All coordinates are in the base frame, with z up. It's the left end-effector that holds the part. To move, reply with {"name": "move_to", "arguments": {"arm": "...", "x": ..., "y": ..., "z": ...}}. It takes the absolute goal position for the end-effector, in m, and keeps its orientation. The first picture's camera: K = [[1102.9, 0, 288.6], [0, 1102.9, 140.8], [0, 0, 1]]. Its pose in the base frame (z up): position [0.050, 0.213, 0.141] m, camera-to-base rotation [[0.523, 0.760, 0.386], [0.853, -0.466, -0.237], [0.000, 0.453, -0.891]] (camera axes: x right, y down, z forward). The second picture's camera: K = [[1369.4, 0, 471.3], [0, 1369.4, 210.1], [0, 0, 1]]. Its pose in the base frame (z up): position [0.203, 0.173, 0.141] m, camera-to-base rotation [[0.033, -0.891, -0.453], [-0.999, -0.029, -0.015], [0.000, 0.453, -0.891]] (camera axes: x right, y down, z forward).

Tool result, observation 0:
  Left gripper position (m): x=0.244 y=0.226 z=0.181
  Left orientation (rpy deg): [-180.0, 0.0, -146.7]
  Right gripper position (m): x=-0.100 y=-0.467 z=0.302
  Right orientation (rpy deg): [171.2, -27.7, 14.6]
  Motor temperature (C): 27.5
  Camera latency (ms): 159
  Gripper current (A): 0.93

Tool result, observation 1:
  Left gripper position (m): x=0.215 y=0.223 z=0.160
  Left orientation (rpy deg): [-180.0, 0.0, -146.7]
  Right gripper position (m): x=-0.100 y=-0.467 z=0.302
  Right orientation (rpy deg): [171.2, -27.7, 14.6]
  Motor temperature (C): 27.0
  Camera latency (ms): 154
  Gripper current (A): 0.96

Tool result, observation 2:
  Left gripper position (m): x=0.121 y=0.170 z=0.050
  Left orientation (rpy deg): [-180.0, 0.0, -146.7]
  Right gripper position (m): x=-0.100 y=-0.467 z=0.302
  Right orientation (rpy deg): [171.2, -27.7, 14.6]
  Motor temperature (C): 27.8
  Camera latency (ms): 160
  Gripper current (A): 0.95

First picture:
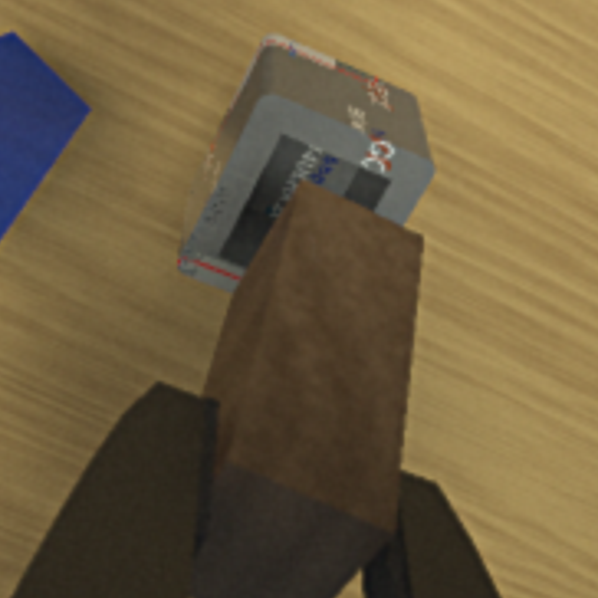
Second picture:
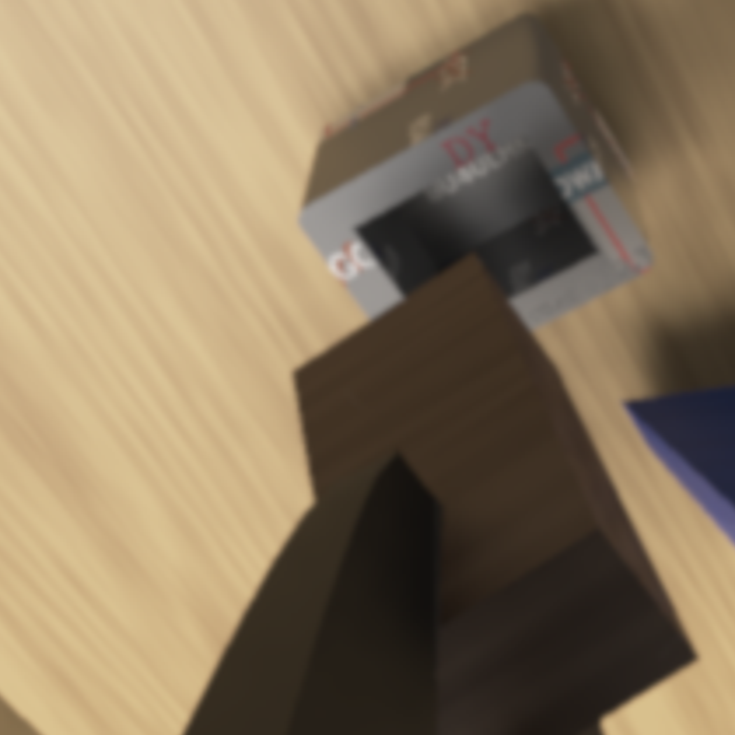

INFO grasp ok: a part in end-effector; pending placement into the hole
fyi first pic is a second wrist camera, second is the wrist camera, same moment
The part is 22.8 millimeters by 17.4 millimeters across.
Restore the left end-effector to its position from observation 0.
{"name": "move_to", "arguments": {"arm": "left", "x": 0.244, "y": 0.226, "z": 0.181}}

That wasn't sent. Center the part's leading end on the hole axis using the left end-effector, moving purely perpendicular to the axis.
{"name": "move_to", "arguments": {"arm": "left", "x": 0.125, "y": 0.165, "z": 0.050}}

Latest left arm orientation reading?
[-180.0, 0.0, -146.7]

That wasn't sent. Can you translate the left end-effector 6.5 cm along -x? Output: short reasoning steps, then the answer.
Now at x=0.121 y=0.170 z=0.050
Move by x=-0.065 y=0.000 z=0.000
x: 0.121 - 0.065 = 0.056
y: 0.170 + 0.000 = 0.170
z: 0.050 + 0.000 = 0.050
Final answer: {"name": "move_to", "arguments": {"arm": "left", "x": 0.056, "y": 0.170, "z": 0.050}}
